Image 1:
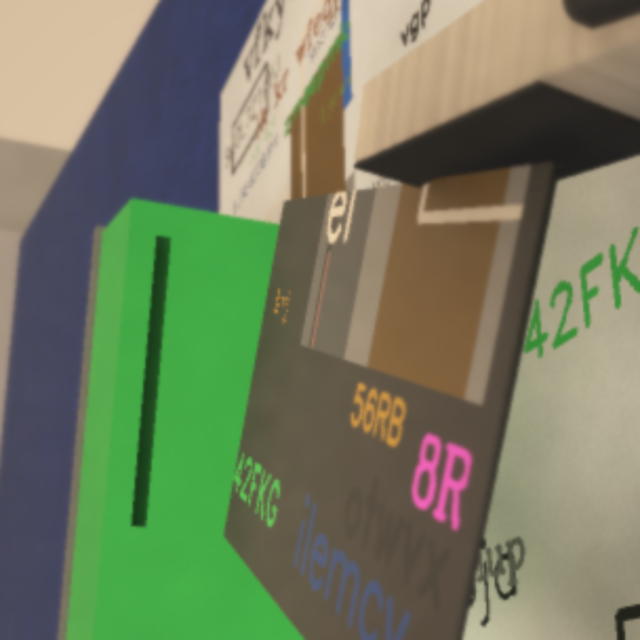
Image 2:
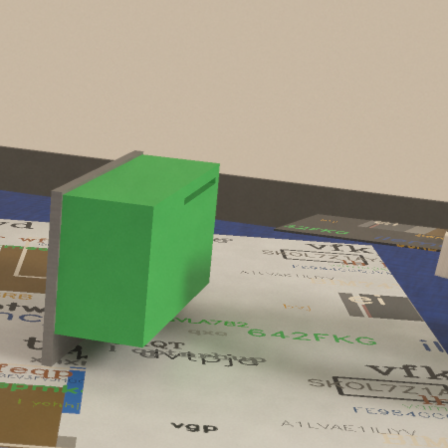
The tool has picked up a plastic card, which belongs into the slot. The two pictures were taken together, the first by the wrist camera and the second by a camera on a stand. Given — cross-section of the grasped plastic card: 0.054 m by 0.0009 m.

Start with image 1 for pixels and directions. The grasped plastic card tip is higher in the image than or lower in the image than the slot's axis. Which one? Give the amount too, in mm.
0.4 mm lower

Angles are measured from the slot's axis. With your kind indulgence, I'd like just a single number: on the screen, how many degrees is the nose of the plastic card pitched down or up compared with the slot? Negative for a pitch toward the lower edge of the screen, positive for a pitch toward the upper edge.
+10°

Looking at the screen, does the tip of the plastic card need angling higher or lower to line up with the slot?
Lower

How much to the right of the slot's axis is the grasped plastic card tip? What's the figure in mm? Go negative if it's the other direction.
8.3

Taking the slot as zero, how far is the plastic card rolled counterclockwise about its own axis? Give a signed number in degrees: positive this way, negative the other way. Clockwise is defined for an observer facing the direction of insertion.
-3

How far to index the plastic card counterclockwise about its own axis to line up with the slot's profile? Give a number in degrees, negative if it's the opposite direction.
3

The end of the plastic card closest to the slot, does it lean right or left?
It leans right.

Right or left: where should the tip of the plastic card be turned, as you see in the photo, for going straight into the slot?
left
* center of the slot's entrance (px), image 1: [151, 380]
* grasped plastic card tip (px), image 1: [255, 371]
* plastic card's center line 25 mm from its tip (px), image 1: [297, 391]
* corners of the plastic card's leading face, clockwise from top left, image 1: [281, 209], [287, 211], [229, 527], [224, 527]
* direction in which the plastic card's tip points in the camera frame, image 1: [-0.35, -0.16, 0.92]
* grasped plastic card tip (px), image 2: [296, 222]
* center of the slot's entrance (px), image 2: [200, 190]
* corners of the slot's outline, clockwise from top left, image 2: [184, 198], [215, 177], [215, 183], [183, 205]
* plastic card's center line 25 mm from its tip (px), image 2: [354, 229]
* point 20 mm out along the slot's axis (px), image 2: [246, 196]
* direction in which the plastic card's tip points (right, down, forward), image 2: [-0.88, -0.13, 0.46]
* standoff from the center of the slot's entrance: 41.7 mm
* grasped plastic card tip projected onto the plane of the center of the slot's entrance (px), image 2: [199, 209]
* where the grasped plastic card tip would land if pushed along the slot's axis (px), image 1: [194, 383]

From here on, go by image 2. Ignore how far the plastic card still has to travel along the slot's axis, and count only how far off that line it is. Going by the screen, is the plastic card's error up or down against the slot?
The error is down on the screen.

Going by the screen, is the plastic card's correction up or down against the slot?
The correction is up on the screen.
